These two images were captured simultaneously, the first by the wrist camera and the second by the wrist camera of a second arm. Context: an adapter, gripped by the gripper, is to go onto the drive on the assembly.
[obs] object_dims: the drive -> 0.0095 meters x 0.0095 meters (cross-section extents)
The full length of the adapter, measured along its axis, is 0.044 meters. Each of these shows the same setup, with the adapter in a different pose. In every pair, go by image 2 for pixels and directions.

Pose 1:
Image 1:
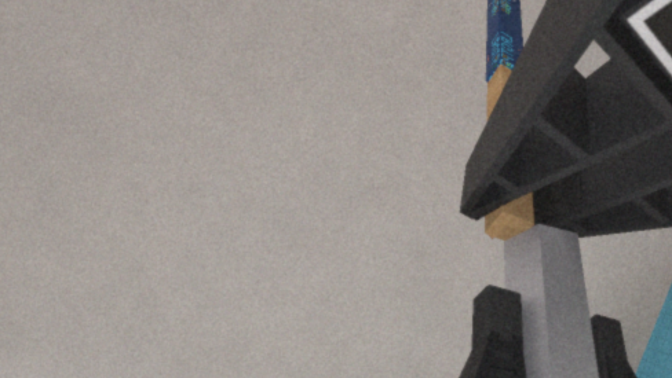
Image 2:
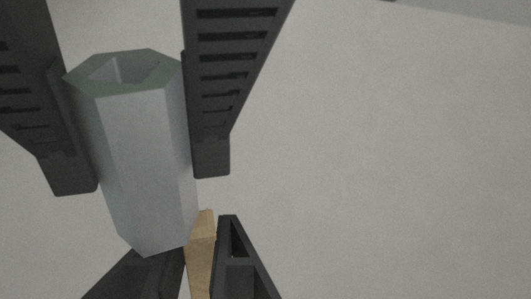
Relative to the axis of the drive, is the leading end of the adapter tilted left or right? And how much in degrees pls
0°
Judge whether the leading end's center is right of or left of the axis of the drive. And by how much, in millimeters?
left, 9.8 mm
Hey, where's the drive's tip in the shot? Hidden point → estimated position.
(197, 219)

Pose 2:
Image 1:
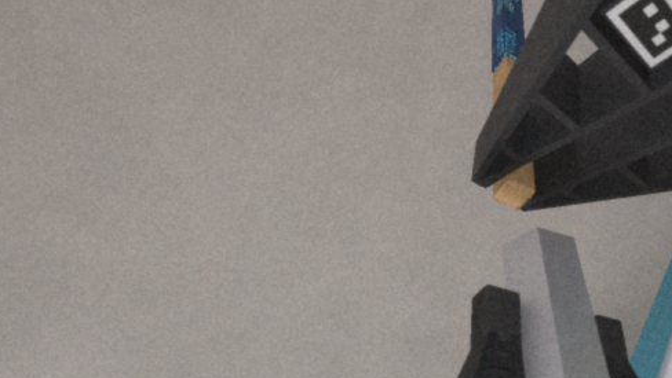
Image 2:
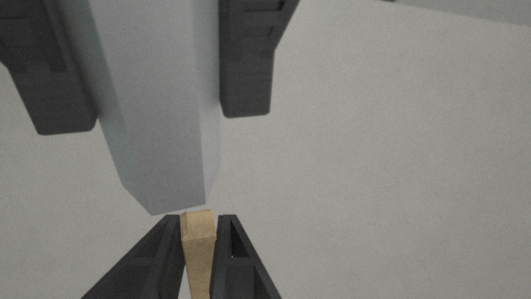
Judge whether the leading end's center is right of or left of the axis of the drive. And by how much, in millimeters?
left, 4.3 mm
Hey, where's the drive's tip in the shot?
(197, 219)

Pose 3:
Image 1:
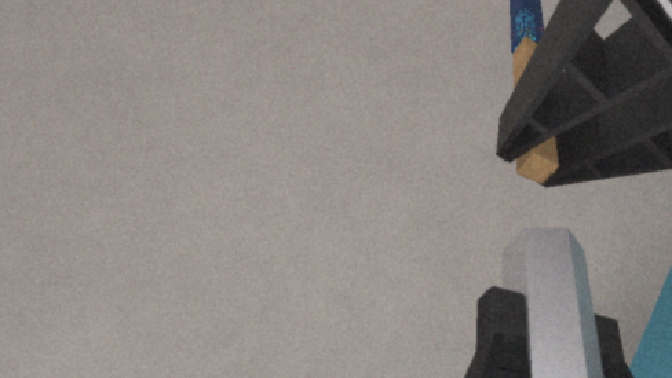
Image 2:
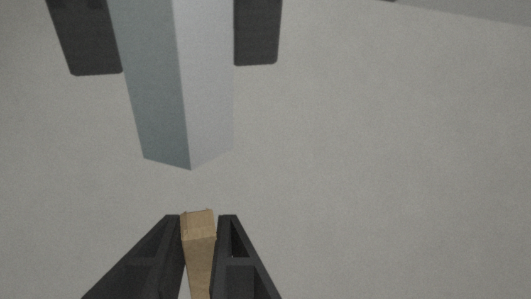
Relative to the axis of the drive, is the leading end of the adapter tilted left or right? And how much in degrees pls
0°
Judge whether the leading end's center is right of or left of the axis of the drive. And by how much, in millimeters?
0.0 mm
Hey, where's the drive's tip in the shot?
(197, 219)

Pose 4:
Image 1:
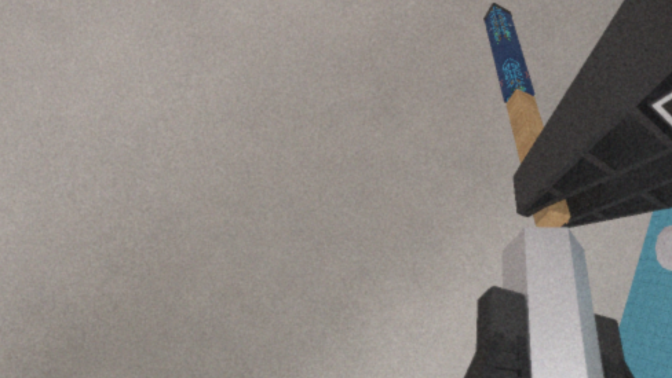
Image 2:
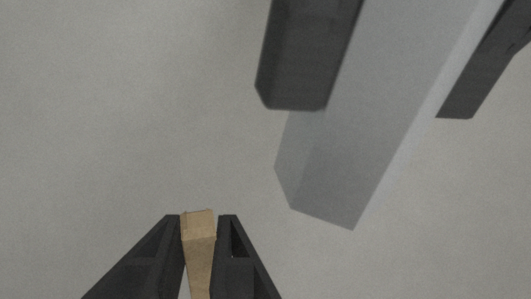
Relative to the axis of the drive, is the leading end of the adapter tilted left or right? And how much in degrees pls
left, 8°
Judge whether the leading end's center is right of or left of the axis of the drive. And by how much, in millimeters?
right, 28.9 mm
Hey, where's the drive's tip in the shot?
(197, 219)
